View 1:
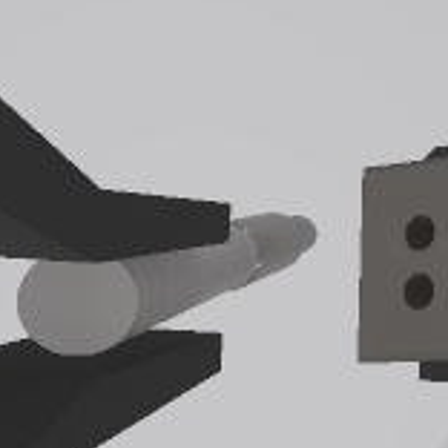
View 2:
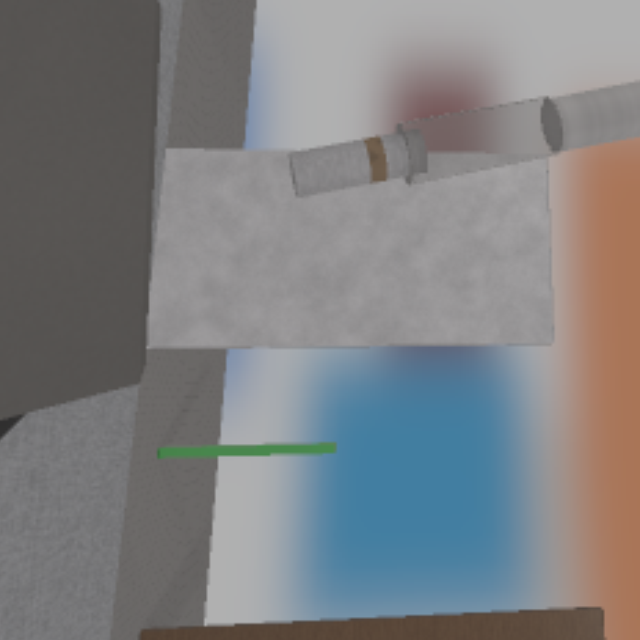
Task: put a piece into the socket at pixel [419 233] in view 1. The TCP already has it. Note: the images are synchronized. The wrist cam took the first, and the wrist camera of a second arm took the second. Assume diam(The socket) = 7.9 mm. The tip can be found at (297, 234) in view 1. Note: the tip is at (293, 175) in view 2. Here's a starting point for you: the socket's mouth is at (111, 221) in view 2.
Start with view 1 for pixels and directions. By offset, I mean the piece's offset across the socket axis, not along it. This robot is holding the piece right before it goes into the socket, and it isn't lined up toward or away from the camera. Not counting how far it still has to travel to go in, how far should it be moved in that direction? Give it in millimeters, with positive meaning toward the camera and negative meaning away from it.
+4 mm

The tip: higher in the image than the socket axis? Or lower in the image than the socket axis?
lower

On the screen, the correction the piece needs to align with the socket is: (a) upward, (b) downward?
(a) upward

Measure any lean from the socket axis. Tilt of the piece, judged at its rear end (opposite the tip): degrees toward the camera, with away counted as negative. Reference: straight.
33°

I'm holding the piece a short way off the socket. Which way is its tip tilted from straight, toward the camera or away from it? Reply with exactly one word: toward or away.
away

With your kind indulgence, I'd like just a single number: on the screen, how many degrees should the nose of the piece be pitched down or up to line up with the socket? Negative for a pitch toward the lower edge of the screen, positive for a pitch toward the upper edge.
-6°

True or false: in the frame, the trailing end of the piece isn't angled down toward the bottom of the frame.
False
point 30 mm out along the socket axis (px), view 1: (318, 215)
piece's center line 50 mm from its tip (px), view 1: (208, 261)
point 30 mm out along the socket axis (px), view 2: (305, 200)
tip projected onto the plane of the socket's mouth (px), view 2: (95, 190)
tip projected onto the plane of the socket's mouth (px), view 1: (403, 249)
